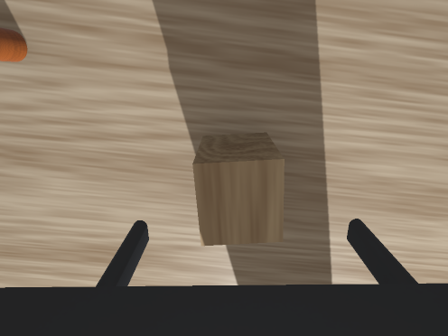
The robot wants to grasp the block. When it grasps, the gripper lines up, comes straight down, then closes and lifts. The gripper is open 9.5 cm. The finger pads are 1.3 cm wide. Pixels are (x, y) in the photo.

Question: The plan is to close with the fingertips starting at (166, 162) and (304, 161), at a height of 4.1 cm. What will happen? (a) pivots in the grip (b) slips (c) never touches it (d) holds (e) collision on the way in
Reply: d
